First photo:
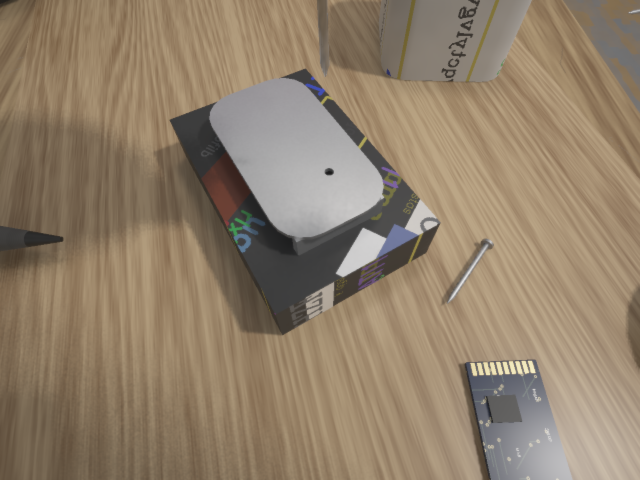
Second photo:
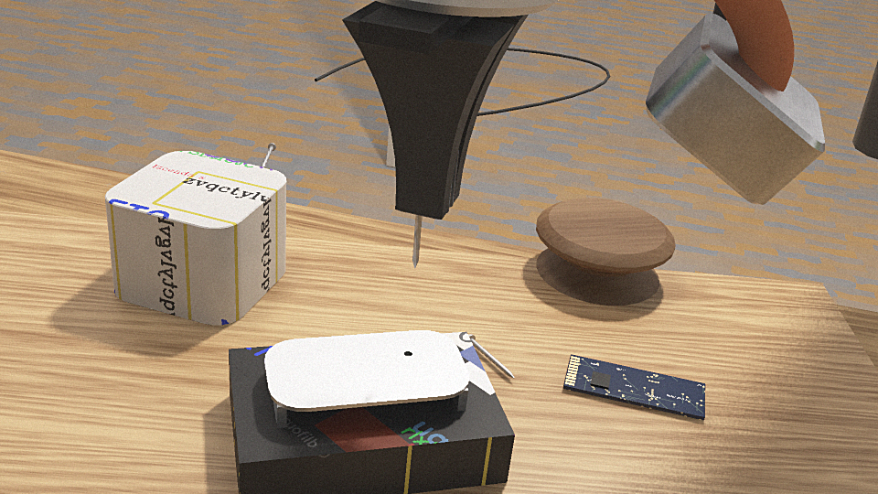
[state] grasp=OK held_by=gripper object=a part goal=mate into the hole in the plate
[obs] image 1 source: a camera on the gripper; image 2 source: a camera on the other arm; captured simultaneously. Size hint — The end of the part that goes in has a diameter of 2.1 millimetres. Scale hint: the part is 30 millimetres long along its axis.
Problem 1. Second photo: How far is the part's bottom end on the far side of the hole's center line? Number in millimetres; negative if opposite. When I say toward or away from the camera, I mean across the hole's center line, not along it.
-1.2
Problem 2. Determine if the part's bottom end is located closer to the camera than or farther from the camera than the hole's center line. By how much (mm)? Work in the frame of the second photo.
Closer, 1.2 mm
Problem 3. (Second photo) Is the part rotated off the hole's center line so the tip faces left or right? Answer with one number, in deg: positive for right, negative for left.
1
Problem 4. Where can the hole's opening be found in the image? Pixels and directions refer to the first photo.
[329, 171]
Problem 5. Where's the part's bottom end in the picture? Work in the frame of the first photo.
[325, 76]
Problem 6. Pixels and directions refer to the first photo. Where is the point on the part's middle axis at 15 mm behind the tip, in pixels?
[322, 14]
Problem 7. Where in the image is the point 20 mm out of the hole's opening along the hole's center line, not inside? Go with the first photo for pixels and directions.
[329, 124]
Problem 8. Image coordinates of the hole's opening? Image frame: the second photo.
[408, 353]
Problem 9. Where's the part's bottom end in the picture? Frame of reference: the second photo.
[414, 268]
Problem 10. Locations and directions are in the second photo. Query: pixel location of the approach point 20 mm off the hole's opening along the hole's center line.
[412, 305]
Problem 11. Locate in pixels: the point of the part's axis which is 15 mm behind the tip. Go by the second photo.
[417, 229]
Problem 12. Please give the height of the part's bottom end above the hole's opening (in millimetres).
35.3 mm
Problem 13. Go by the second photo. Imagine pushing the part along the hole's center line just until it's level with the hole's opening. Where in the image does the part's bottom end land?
[407, 355]
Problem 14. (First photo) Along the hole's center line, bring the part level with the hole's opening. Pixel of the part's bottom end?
[325, 172]
